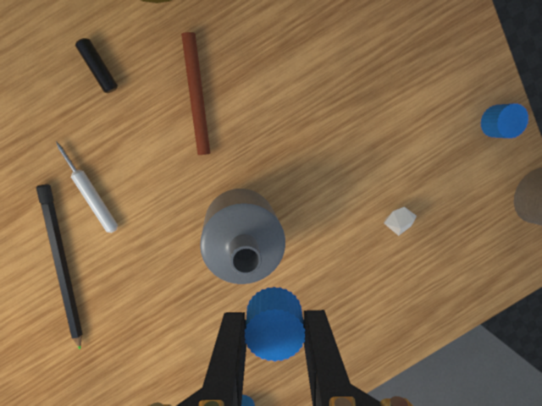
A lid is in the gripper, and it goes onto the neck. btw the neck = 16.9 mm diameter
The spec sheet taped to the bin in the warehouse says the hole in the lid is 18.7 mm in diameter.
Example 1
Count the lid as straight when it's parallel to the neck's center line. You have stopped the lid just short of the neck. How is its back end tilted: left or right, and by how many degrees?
Left, 7°
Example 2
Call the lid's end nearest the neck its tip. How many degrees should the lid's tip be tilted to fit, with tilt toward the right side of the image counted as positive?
-7°
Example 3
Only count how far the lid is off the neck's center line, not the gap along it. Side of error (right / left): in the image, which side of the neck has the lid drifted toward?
Right
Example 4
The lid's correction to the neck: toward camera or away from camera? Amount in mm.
Toward camera, 11 mm.
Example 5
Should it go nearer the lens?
Yes
